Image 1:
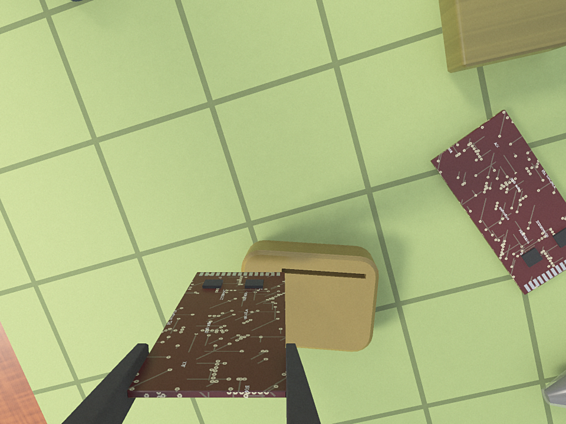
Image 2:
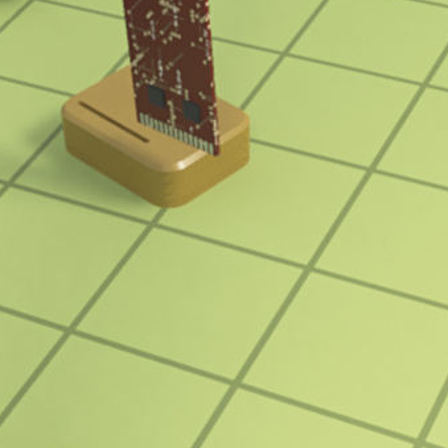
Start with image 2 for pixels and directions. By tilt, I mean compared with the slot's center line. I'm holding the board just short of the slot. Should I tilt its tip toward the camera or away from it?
Away from the camera.
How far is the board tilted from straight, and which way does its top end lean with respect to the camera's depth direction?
3 degrees, top end away from the camera
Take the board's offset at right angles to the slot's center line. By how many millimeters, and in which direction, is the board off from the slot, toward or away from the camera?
23.9 mm toward the camera
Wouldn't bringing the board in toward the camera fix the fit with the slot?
No
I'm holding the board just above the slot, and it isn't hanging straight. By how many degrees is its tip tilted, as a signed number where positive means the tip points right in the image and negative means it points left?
2°
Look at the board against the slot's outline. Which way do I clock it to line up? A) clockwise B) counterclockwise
A
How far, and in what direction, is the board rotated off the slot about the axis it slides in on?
3 degrees counterclockwise
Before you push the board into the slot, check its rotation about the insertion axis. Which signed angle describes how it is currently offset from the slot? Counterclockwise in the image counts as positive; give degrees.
+3°
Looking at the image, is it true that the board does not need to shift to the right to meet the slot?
Yes
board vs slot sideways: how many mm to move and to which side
19.6 mm, left
